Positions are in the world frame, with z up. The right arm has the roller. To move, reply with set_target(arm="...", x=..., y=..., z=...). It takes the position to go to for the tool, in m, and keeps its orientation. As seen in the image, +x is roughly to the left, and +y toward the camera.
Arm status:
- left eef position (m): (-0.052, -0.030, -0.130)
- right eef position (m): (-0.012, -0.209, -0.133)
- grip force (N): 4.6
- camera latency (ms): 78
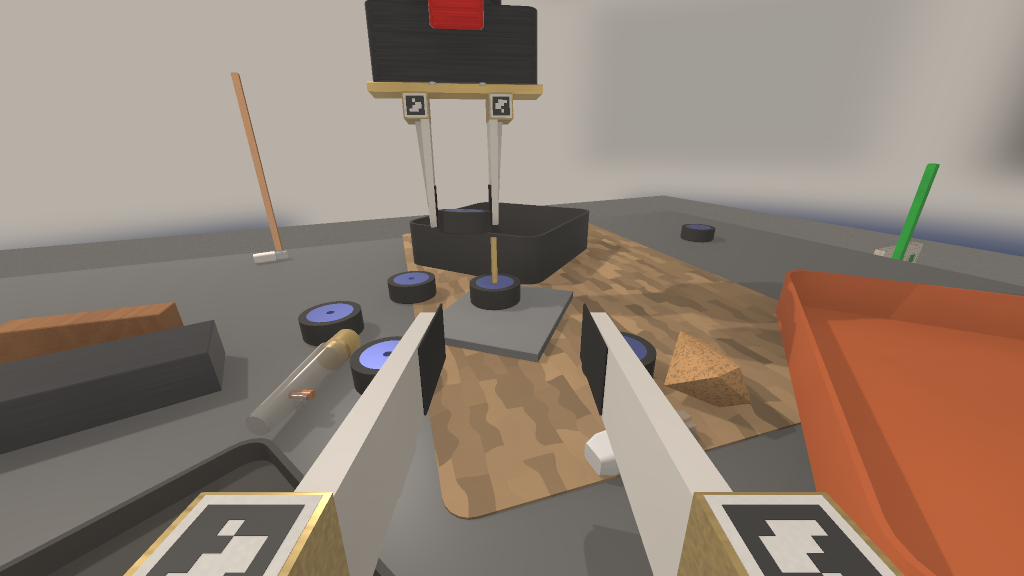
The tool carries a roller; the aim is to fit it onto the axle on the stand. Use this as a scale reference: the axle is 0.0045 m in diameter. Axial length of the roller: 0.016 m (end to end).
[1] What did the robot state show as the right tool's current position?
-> (-0.012, -0.209, -0.133)
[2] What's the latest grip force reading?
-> 4.6 N
